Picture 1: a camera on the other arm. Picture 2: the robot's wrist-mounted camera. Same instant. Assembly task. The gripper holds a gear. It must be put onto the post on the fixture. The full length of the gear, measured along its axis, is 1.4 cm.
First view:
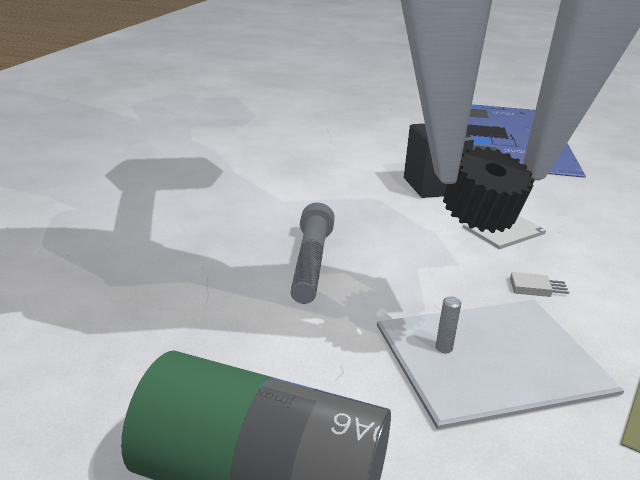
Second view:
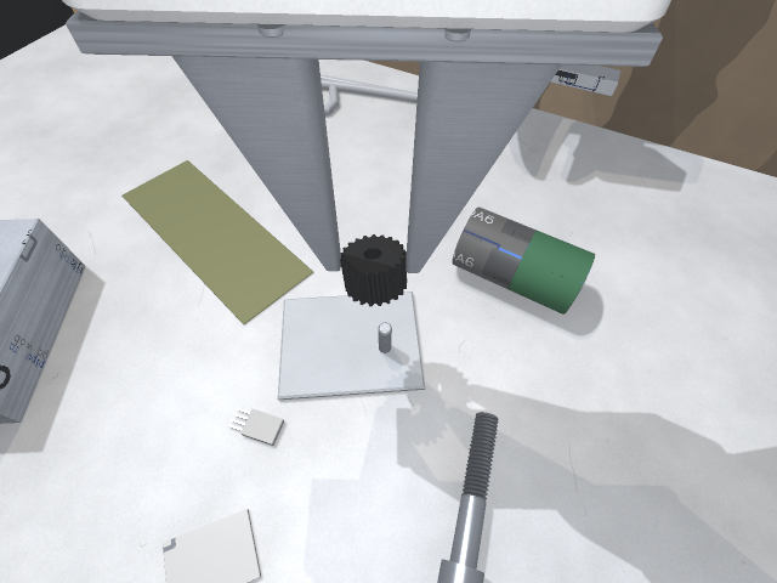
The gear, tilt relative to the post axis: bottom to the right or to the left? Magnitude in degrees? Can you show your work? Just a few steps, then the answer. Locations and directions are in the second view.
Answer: Bottom at (376, 284)
10 mm back along its center line: (373, 263)
If it were straight, that would be at (375, 268)
The difference has a component of 2.0 px to the left
At about 2.84 px/mm, that's 2.0 / 2.84 = 0.7 mm
Its top leans asin(0.7 / 10) = 4° that way, so its bottom points to the right
So: 4 deg right

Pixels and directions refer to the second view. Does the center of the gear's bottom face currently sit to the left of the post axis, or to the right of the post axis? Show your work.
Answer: Bottom at (376, 284), post at (385, 327)
Gap along the axis ≈ 34.1 mm
Pushed straight on, it lands at (377, 328)
Its miss has a component of 7.8 px to the left
Scale that way ≈ 2.29 px/mm
Offset = 7.8 / 2.29 = 3.4 mm
So: Left

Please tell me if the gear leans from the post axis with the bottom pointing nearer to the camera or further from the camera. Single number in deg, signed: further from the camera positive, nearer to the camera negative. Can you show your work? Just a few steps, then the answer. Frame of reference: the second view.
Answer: Bottom at (376, 284)
10 mm back along its center line: (373, 263)
If it were straight, that would be at (375, 268)
The difference has a component of 5.8 px further from the camera
At about 2.29 px/mm, that's 5.8 / 2.29 = 2.5 mm
Its top leans asin(2.5 / 10) = 14° that way, so its bottom points nearer to the camera
So: -14
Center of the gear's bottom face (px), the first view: (479, 207)
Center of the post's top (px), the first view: (452, 300)
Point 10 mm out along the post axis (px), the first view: (457, 274)
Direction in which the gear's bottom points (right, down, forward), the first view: [-0.16, 0.72, 0.67]
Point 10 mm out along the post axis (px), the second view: (385, 316)
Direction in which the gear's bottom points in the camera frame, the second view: [0.06, 0.73, 0.68]
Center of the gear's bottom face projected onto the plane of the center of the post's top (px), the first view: (462, 299)

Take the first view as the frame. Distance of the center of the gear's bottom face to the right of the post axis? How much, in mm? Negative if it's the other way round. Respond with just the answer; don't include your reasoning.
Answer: 3.0
